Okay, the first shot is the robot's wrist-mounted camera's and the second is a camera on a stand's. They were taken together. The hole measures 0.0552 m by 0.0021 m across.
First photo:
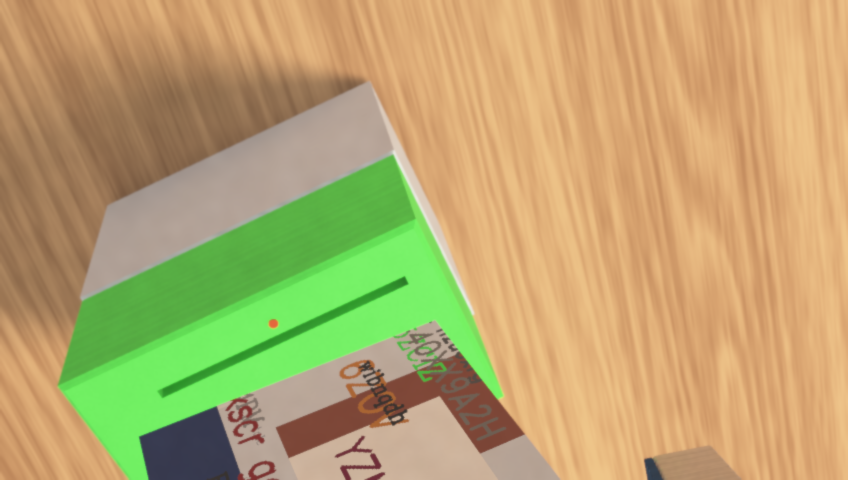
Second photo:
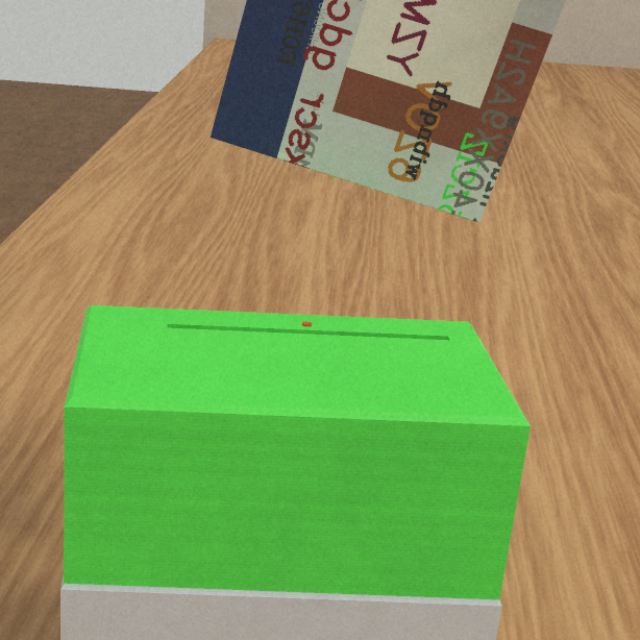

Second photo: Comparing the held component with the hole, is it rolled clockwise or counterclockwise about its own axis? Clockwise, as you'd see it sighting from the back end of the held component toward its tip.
Clockwise
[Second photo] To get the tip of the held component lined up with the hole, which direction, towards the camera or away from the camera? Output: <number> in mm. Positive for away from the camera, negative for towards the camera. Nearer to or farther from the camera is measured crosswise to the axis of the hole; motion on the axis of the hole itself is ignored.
-8.5
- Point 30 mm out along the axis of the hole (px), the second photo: (322, 181)
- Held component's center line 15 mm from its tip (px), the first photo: (316, 426)
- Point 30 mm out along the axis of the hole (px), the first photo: (287, 427)
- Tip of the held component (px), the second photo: (343, 179)
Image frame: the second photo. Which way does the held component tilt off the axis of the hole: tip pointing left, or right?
Left
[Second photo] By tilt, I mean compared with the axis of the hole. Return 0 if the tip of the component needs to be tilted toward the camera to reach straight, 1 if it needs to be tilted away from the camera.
0
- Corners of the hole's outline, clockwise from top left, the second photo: (168, 324), (446, 336), (448, 340), (168, 327)
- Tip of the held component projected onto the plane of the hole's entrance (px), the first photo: (286, 297)
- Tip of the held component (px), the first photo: (292, 377)
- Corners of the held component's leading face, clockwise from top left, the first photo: (146, 432), (427, 322), (428, 326), (148, 436)
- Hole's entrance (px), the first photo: (282, 337)
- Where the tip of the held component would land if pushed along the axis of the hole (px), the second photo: (330, 318)
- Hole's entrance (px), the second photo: (308, 332)
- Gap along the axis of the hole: 28.6 mm
